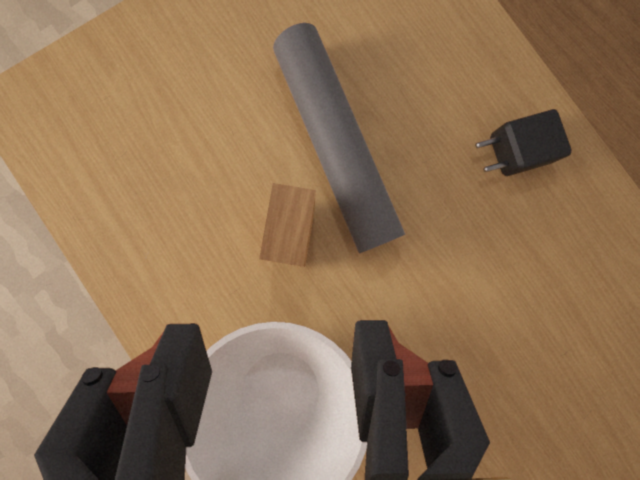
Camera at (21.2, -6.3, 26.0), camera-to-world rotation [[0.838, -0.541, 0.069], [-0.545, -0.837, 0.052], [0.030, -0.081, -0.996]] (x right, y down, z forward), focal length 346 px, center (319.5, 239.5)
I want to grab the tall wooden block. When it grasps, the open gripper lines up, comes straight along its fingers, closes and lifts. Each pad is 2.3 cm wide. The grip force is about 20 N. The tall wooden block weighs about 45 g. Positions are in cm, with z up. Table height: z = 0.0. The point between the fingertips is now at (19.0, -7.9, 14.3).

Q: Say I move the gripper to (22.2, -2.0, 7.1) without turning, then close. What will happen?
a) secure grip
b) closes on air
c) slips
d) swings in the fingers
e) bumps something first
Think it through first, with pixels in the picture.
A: Open fingertips: (238, 194) and (325, 193)
Their height above the table: 7.1 cm
Way in: clear.
The fingers overlap it by 1.1 cm from their tips.
Width at the pads: 2.6 cm
Once gripped, the pads press on it head-on.
Weight: about 45 g
Center of mass: (291, 231)
The pads can hold that.
Answer: a

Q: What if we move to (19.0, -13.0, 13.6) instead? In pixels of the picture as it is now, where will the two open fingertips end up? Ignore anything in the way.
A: (291, 471) and (430, 467)
